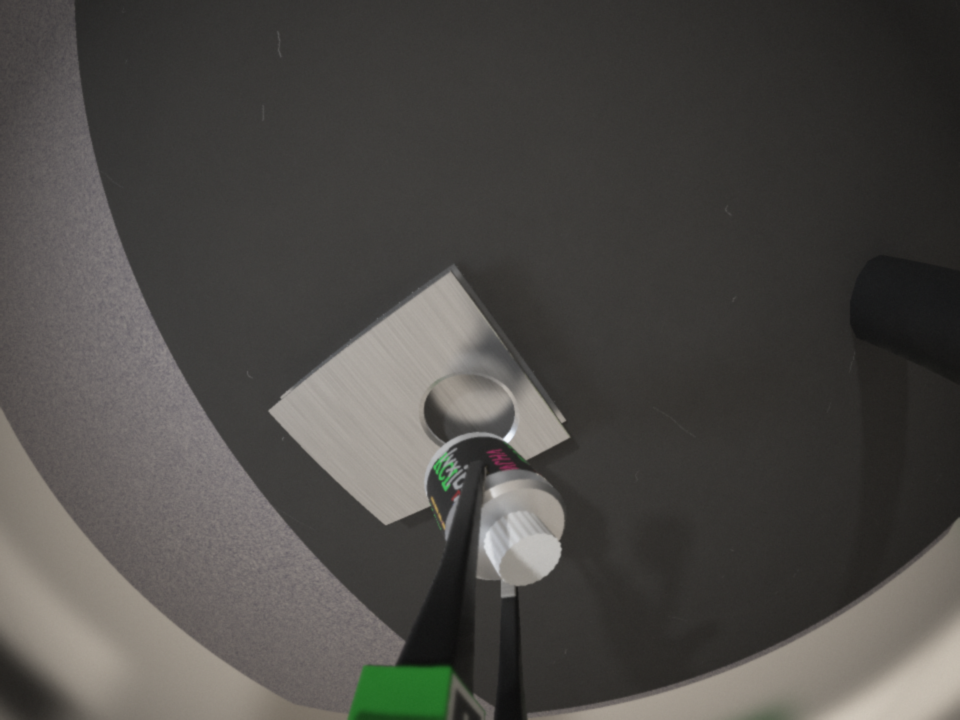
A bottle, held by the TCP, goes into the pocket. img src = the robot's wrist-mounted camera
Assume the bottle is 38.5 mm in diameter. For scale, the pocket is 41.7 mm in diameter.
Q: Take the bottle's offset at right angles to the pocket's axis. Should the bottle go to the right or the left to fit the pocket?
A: It should go to the left.
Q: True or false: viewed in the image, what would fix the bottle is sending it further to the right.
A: False
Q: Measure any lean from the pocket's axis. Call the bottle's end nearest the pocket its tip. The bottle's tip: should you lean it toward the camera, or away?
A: toward
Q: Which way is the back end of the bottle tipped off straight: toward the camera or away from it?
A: The back end is tipped toward the camera.
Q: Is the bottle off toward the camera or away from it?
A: away
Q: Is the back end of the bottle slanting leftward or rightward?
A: It slants rightward.
